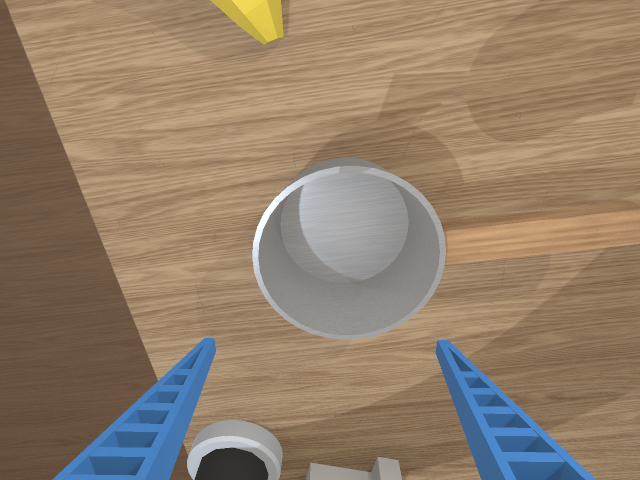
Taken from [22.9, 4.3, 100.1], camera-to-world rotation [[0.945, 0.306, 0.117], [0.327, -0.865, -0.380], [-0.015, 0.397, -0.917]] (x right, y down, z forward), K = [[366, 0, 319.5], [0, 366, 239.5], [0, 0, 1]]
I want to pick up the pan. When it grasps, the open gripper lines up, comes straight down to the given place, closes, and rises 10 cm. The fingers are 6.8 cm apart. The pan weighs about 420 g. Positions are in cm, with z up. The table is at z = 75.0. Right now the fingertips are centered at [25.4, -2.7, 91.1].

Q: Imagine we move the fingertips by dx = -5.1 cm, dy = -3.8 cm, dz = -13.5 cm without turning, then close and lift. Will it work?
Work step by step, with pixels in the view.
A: Open fingertips: [183, 233] and [285, 233]
Their height above the table: 2.6 cm
Way in: clear.
The fingers overlap it by 3.2 cm from their tips.
Width at the pads: 0.6 cm
Once gripped, the pads press on it about 5° from head-on.
Weight: about 420 g
Center of mass: [358, 236], 6.1 cm horizontally from the middle of where it's gripped
The pads can hold that.
Answer: Yes.
